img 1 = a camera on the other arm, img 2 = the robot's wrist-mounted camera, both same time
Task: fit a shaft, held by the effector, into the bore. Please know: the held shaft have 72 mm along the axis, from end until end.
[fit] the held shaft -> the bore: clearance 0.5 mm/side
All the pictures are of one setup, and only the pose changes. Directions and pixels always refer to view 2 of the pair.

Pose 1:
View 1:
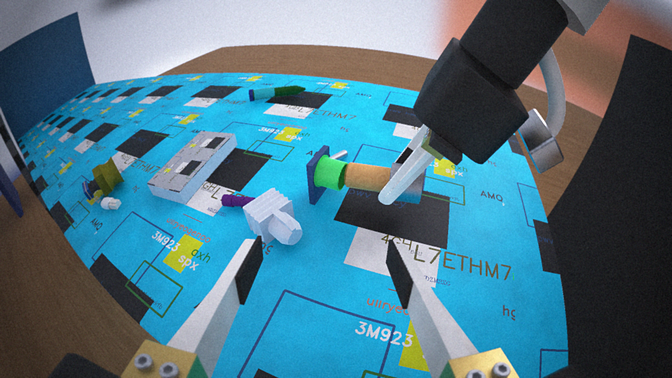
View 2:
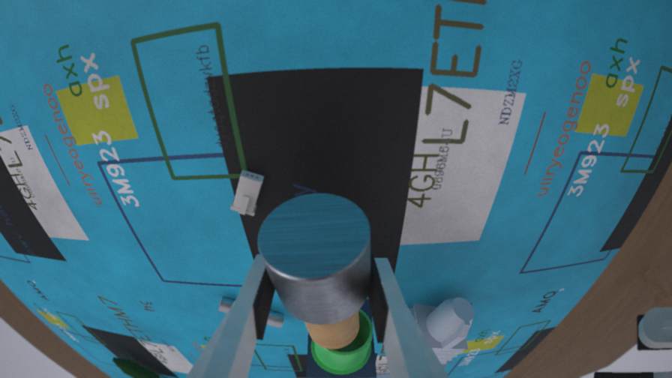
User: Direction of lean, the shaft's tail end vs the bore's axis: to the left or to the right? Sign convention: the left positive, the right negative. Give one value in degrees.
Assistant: 7.1
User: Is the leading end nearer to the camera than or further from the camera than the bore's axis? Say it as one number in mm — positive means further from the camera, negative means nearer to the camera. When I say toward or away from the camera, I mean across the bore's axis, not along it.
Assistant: -1
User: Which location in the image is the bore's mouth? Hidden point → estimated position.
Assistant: (344,328)
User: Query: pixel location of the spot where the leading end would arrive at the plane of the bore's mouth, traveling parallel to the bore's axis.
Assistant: (333,328)

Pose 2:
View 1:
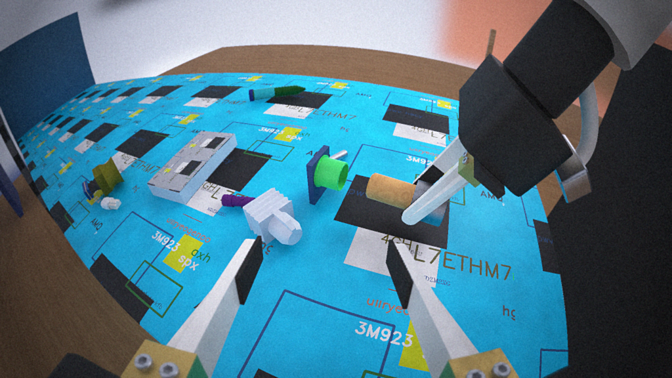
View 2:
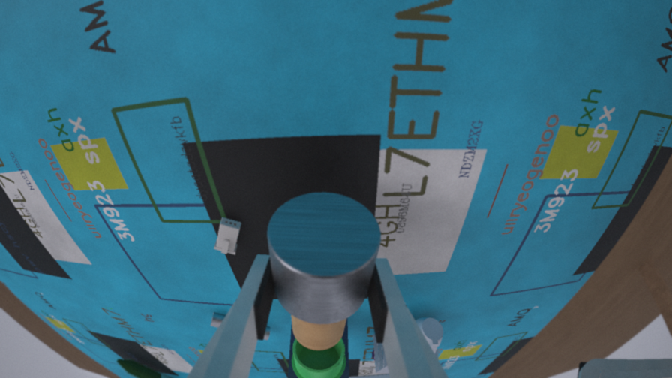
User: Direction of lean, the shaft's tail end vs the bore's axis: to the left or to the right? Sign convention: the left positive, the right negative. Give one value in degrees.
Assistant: -1.5
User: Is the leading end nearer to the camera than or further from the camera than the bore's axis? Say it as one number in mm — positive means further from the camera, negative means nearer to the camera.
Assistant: 0
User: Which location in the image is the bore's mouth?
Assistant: (318,348)
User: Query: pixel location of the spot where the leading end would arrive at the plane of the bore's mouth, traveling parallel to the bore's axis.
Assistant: (318,347)
